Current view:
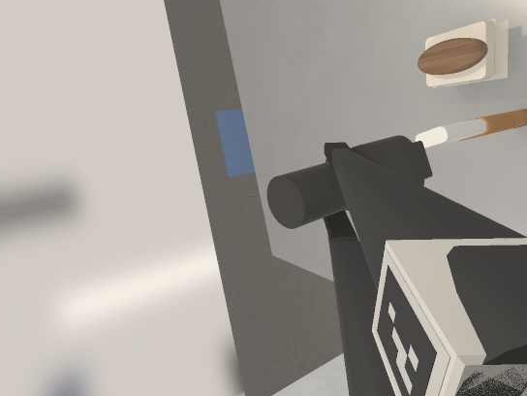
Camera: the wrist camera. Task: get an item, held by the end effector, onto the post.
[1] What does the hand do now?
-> Swing the item's rear end 2 degrees up in the image, pivoting on its leading end. Twist it 3 degrees counterclockwise, as seen from its rear end. Move the item 9.8 mm up in the image and 1.3 mm away from the camera. Then slide it straight on.
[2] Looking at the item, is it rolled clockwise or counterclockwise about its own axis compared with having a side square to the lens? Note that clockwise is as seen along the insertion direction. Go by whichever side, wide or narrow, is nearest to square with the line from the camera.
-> clockwise
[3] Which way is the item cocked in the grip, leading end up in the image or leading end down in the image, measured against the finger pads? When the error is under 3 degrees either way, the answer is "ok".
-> ok
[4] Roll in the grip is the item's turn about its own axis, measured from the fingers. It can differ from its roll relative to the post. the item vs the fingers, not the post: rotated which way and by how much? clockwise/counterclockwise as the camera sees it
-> counterclockwise, 29°
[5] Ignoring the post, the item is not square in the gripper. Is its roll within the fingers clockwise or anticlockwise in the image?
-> Anticlockwise
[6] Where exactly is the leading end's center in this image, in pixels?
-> (403, 163)
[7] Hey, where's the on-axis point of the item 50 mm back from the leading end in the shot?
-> (327, 188)
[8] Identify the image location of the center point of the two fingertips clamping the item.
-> (332, 178)
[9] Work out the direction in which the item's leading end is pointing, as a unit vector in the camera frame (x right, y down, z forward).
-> [0.87, -0.22, 0.44]
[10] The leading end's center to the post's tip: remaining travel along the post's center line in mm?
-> 27.7 mm
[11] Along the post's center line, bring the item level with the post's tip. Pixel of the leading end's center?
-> (437, 154)
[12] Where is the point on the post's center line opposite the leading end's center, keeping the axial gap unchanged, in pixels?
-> (396, 145)
